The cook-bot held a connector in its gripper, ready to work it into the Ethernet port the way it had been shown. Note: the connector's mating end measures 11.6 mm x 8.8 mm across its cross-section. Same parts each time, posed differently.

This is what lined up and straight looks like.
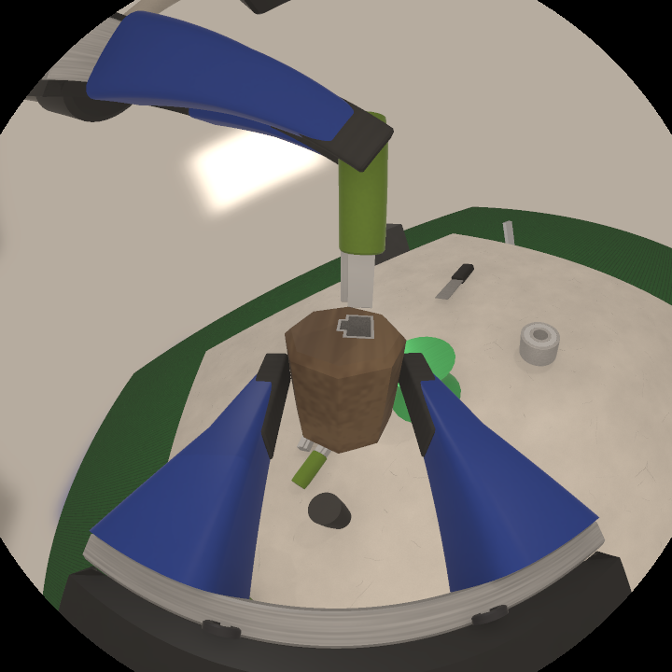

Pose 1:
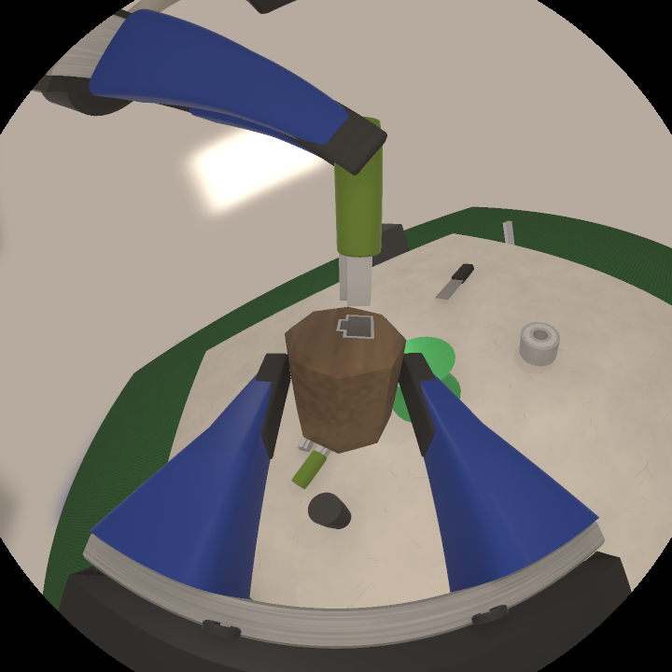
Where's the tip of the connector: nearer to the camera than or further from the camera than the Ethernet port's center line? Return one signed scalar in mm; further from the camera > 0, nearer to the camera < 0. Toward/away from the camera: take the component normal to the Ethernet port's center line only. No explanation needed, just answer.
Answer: +3.6

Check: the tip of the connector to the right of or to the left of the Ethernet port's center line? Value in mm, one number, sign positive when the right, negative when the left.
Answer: -0.7

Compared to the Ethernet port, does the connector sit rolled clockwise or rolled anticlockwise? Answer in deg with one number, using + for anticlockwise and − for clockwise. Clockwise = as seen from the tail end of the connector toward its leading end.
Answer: +4

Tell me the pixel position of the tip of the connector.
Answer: (358, 296)

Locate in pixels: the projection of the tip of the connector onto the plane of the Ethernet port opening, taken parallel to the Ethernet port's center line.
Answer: (357, 320)

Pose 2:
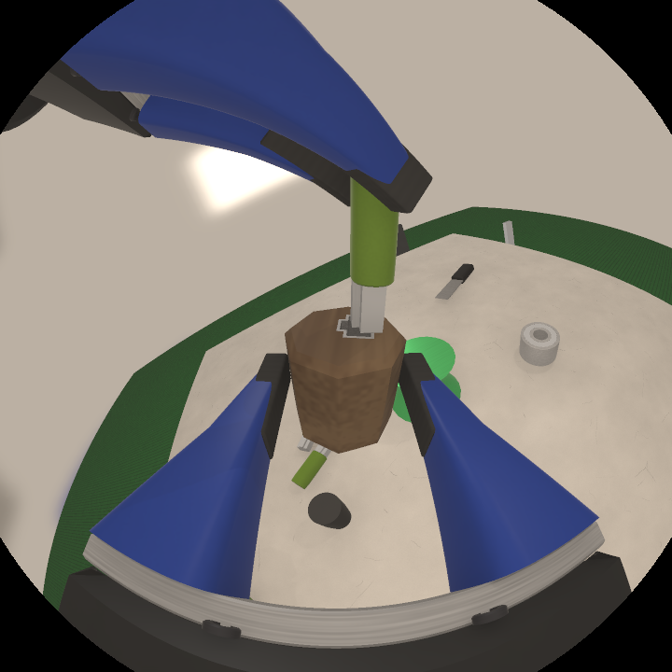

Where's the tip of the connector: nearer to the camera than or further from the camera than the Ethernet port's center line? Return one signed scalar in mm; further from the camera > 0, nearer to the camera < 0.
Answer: +1.5

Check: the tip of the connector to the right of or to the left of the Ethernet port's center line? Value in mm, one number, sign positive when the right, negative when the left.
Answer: +2.9

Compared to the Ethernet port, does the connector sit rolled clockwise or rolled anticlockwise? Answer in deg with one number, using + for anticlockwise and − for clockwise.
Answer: +8

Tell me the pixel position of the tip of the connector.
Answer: (368, 323)

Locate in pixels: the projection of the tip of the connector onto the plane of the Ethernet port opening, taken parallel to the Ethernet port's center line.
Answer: (368, 324)

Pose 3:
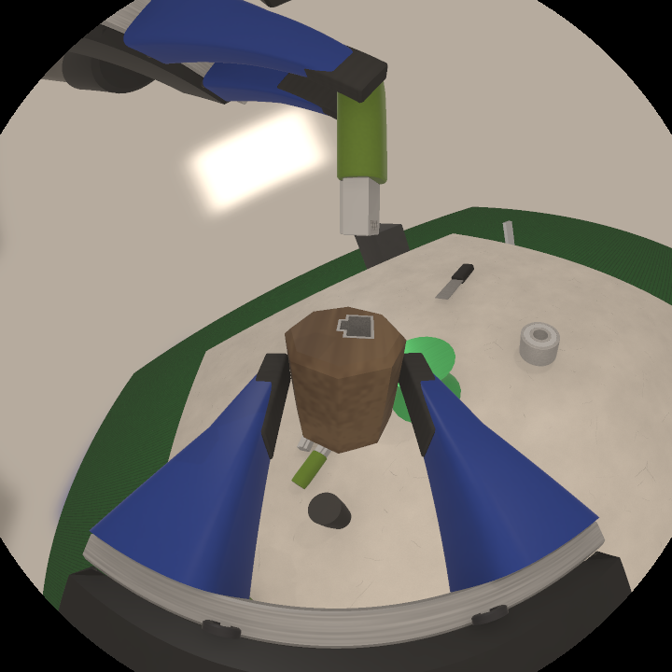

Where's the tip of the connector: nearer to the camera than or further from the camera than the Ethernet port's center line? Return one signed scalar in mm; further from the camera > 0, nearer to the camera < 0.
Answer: +1.6

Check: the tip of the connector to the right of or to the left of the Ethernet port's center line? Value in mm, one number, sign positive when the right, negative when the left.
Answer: -0.1

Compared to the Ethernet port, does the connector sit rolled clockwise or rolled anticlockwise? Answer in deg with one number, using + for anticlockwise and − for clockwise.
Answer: -17

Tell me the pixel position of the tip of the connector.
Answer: (362, 234)

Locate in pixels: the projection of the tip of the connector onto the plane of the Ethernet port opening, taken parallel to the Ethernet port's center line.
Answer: (359, 323)
